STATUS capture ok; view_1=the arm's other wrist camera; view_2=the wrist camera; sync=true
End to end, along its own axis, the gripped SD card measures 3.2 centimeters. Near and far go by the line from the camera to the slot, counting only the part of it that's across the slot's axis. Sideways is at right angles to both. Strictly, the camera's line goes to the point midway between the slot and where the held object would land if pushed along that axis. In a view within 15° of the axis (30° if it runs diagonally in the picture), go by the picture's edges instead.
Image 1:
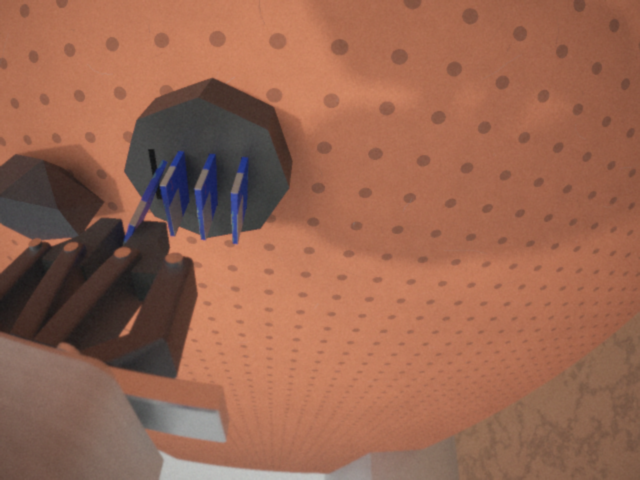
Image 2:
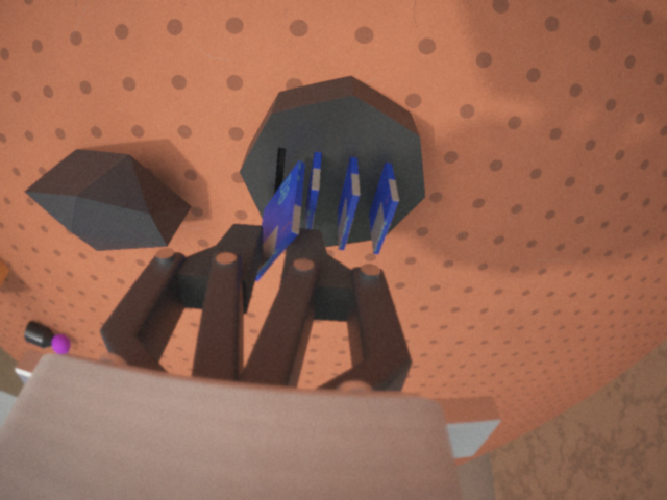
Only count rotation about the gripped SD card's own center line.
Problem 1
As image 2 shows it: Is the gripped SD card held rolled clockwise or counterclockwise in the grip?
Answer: Clockwise

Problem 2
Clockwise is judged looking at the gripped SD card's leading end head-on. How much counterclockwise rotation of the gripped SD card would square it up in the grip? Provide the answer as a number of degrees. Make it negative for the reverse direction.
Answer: -28.7

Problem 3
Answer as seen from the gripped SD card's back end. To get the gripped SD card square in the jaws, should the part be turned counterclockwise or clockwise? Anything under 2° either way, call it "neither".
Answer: Counterclockwise

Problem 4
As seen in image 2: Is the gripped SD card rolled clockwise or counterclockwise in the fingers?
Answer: Clockwise
